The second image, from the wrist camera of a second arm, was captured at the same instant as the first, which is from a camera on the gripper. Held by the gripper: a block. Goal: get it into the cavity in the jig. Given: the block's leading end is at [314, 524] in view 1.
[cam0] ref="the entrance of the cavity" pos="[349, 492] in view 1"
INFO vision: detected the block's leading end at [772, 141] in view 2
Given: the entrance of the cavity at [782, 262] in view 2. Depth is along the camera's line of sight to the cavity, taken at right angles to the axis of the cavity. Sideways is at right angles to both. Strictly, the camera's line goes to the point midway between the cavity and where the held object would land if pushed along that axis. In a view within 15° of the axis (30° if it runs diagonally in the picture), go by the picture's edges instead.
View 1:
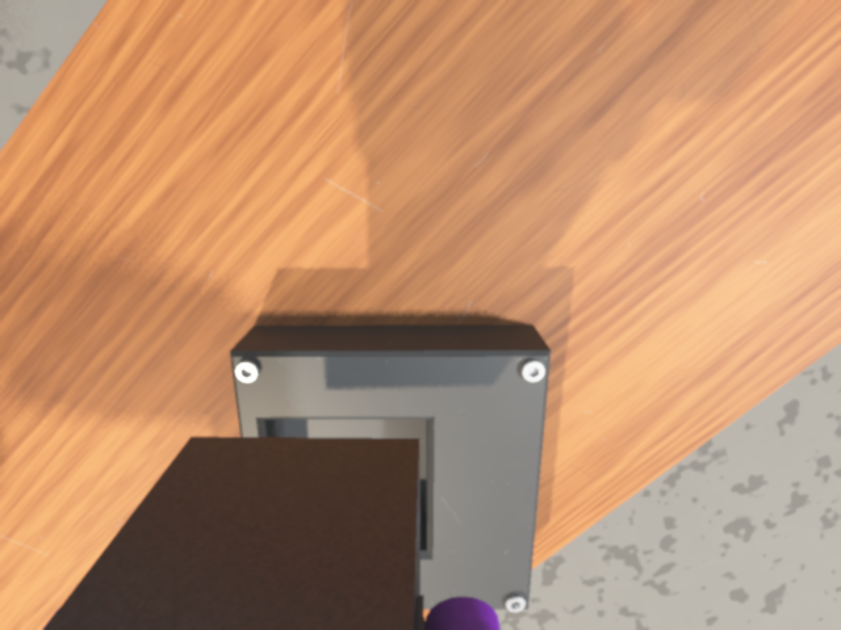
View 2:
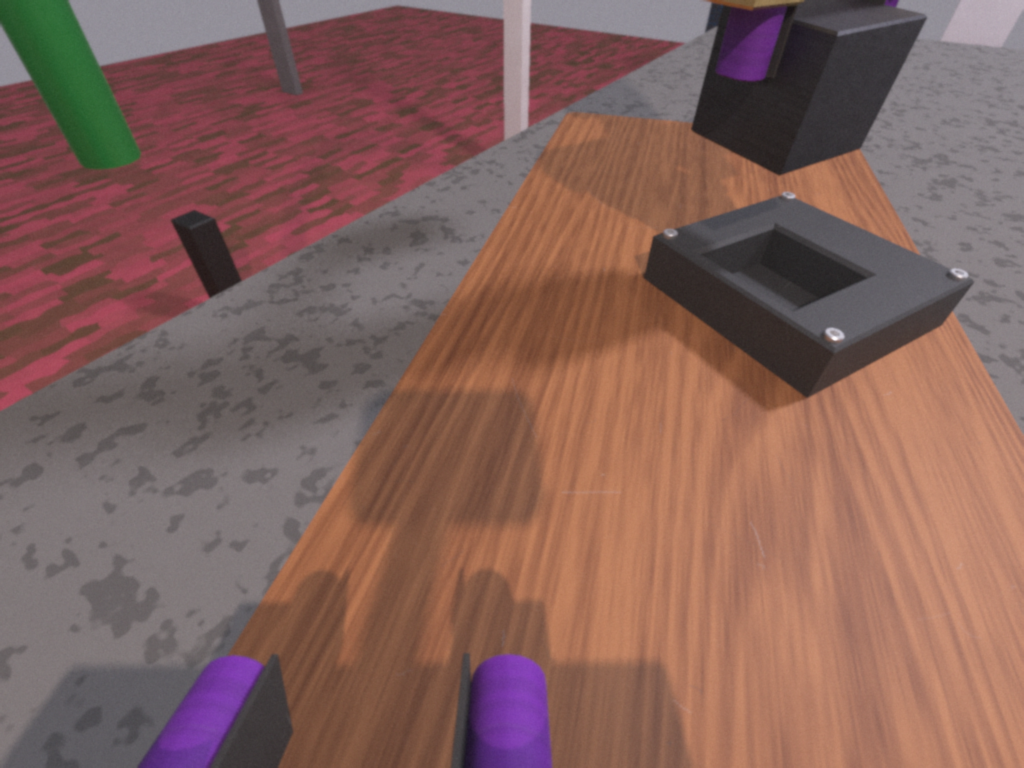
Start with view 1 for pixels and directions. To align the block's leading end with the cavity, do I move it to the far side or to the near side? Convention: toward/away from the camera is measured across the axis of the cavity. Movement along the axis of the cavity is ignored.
far side
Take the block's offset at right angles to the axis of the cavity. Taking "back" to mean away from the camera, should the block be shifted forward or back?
back
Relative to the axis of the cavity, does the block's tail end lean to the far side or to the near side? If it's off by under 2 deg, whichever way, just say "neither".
far side
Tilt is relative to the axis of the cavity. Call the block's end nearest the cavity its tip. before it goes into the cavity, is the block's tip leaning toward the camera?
yes
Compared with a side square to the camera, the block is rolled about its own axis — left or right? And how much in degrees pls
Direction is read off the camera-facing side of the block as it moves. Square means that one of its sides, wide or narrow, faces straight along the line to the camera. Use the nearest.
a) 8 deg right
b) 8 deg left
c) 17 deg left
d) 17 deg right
c
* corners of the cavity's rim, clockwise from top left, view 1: [262, 422], [428, 422], [427, 555], [277, 555]
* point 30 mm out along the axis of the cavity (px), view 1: [335, 562]
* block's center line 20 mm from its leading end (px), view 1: [292, 601]
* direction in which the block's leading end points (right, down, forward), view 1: [0.03, -0.37, 0.93]
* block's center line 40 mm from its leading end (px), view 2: [815, 27]
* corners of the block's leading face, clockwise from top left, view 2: [693, 132], [767, 112], [856, 150], [779, 175]
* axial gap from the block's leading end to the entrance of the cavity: 4.49 cm
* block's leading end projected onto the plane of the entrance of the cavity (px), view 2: [738, 238]
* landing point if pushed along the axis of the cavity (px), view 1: [342, 424]
